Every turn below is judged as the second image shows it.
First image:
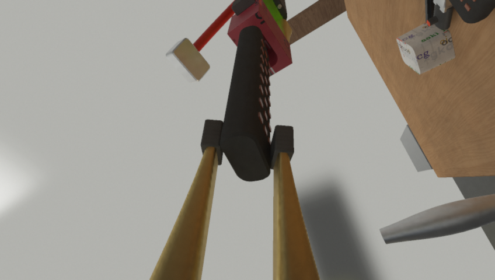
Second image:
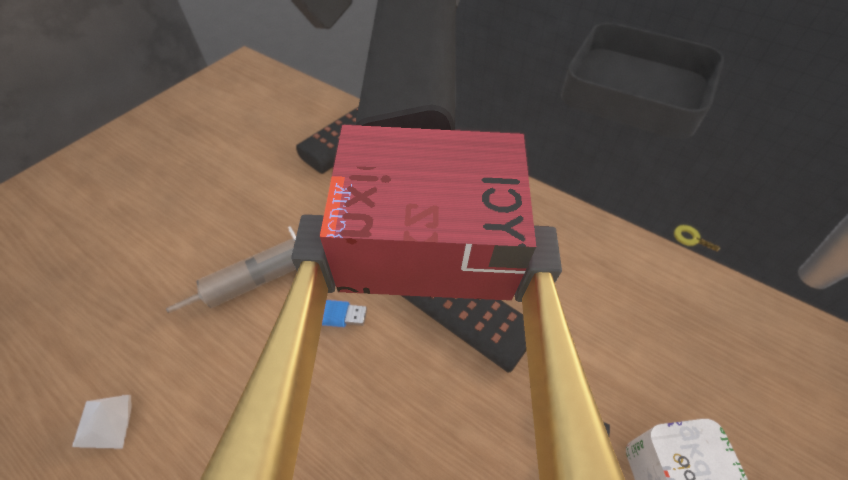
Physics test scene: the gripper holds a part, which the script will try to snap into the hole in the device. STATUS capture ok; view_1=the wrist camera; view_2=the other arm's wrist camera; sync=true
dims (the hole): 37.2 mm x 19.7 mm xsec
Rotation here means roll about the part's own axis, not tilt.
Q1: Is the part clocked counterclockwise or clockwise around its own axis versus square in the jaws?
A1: clockwise

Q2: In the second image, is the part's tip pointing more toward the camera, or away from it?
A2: toward
